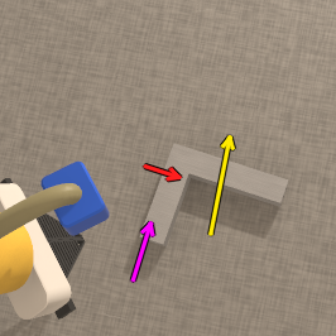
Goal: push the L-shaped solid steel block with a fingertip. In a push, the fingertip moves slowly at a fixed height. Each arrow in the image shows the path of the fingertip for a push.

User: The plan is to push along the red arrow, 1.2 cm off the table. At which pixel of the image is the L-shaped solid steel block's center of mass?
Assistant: [203, 187]

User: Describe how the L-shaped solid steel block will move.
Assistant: It slides along with almost no turn.
